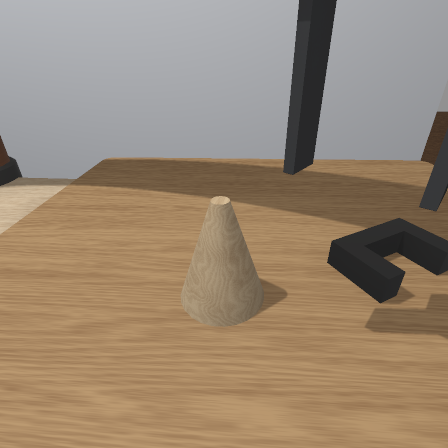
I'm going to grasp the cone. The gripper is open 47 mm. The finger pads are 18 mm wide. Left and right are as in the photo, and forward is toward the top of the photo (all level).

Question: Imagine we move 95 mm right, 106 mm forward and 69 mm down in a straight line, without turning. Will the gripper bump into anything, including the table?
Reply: No.
